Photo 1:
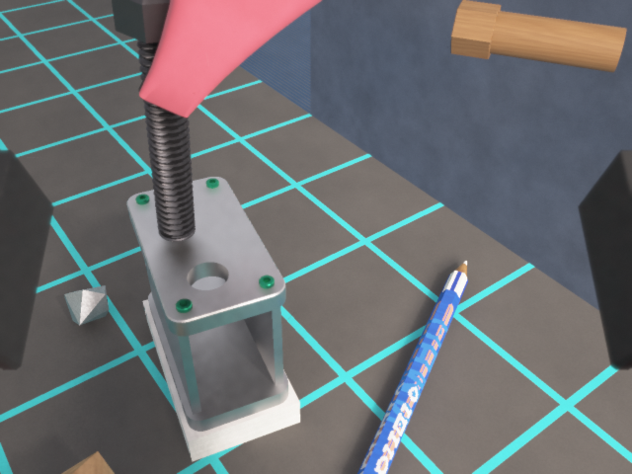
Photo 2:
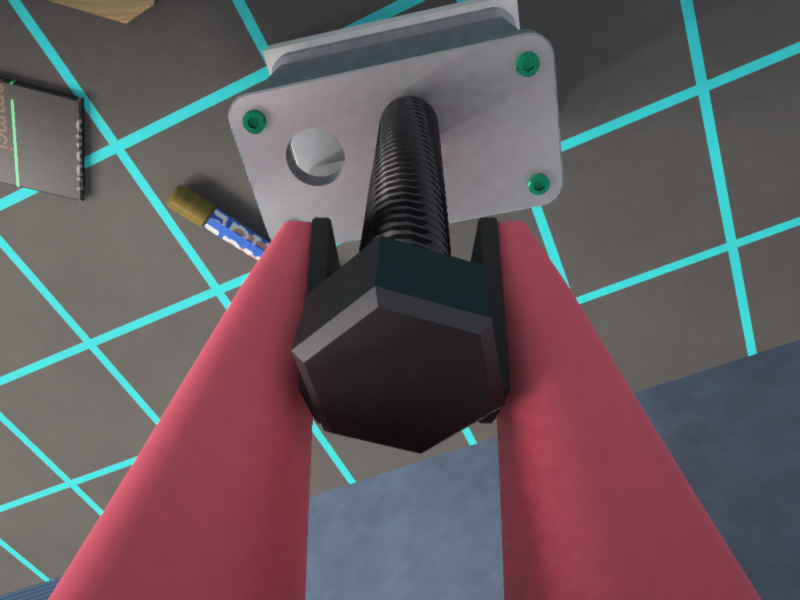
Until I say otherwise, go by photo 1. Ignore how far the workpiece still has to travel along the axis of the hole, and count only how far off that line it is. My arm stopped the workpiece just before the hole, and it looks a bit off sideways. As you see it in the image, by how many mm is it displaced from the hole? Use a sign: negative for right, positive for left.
+7.3 mm
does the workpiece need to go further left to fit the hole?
no
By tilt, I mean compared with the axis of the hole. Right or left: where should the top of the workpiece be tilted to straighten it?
left
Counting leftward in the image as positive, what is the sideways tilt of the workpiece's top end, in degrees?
-3°
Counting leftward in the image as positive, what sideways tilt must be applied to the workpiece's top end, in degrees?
3°
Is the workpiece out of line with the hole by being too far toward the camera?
No
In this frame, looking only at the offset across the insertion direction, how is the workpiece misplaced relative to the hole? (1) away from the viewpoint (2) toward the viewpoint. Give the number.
1
